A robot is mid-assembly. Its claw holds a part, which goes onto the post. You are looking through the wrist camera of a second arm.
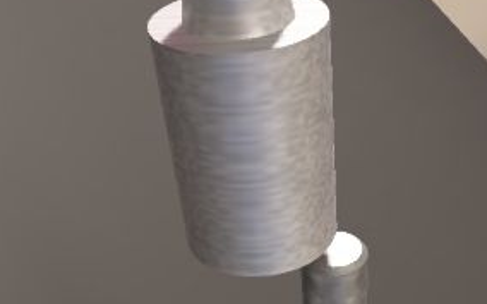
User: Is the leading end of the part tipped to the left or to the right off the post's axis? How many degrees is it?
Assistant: 1° right
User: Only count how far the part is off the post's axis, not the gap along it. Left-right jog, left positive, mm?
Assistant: -8.1 mm
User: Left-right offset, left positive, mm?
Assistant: 8.1 mm
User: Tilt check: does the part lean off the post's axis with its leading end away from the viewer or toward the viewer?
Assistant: Toward
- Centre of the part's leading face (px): [262, 232]
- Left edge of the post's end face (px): [305, 250]
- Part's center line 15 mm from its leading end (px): [248, 109]
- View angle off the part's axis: 55°
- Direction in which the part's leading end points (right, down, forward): [0.04, 0.76, 0.65]
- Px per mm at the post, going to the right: 8.6
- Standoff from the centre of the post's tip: 2.8 mm
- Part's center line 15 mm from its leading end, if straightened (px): [250, 112]
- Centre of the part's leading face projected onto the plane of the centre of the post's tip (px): [264, 251]
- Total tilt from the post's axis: 3°
